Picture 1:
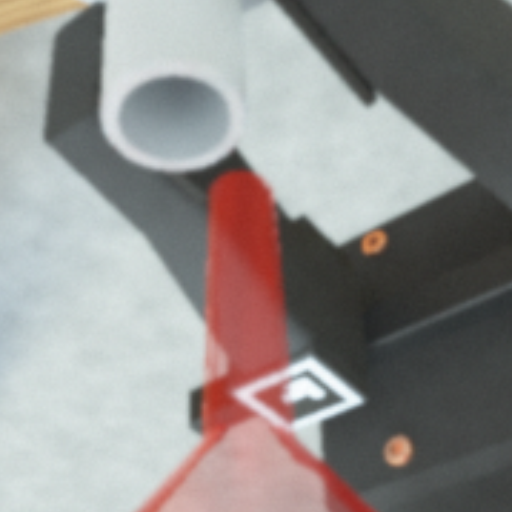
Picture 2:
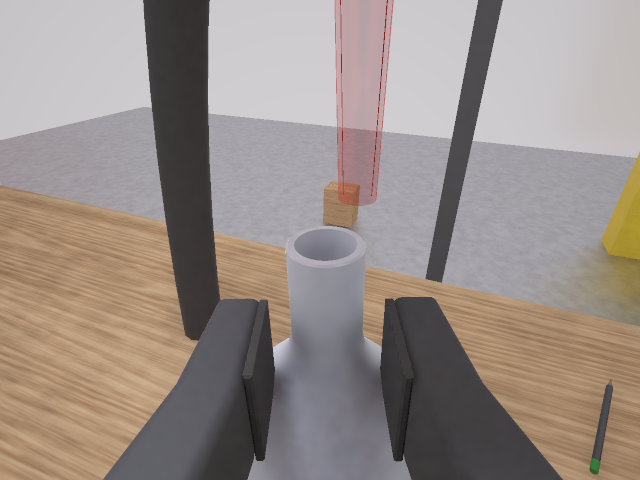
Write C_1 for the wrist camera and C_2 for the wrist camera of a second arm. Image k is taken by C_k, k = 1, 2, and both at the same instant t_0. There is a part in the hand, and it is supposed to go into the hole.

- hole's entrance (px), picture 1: (174, 120)
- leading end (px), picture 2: (357, 198)

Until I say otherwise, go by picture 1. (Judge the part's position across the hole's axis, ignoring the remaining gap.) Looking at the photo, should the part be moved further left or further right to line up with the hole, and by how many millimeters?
Further left, 7 mm

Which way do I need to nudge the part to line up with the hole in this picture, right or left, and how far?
Left, 7 mm
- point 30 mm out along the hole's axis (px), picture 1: (175, 344)
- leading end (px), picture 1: (241, 194)
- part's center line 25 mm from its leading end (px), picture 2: (362, 34)
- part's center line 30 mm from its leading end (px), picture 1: (249, 441)
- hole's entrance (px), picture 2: (325, 243)
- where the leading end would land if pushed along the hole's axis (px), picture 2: (355, 254)

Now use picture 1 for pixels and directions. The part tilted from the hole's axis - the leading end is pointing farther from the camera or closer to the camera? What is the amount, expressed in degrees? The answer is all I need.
farther, 1.5 deg

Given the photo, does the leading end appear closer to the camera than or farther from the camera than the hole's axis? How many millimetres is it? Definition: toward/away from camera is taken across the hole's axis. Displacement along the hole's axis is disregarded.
0 mm
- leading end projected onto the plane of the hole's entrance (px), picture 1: (238, 117)
